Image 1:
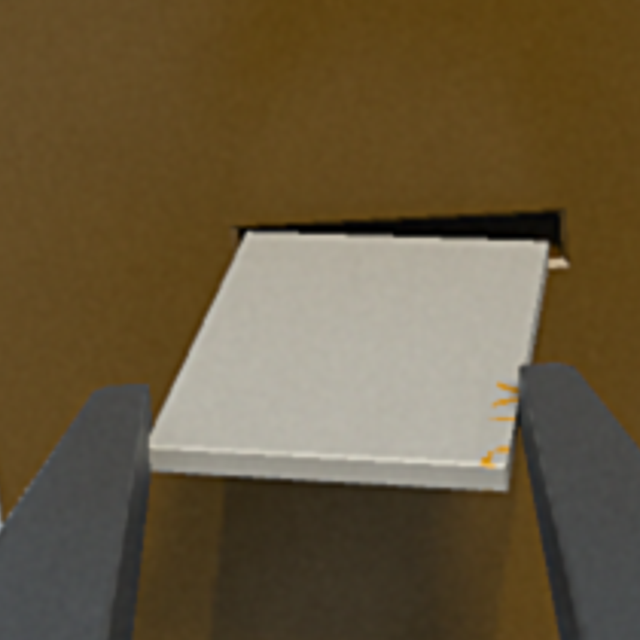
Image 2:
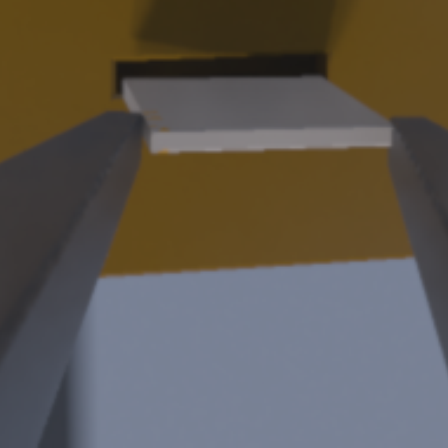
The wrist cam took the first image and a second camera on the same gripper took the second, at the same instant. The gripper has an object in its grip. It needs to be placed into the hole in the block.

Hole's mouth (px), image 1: (398, 246)
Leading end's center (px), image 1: (396, 247)
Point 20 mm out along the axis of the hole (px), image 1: (386, 368)
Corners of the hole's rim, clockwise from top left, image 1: (236, 231), (559, 214), (562, 261), (242, 277)
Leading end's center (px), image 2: (224, 86)
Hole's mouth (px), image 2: (223, 74)
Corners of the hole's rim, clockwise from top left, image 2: (114, 61), (328, 53), (328, 86), (115, 95)
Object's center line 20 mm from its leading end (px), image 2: (253, 116)
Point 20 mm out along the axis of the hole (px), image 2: (232, 105)
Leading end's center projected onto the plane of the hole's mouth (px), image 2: (223, 83)
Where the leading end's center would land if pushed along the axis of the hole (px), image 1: (397, 234)

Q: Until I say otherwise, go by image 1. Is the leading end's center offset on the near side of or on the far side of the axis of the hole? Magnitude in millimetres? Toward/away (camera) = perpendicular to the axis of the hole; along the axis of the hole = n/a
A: Near side, 1 mm

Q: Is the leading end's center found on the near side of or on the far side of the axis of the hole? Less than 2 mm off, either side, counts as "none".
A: none

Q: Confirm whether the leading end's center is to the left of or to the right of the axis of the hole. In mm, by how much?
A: 0 mm

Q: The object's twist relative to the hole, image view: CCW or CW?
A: CW

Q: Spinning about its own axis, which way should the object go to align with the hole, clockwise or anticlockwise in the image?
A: It should go anticlockwise.

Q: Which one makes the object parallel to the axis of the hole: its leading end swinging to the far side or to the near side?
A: Far side

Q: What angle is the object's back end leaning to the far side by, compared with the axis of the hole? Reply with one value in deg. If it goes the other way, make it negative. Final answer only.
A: 1.9
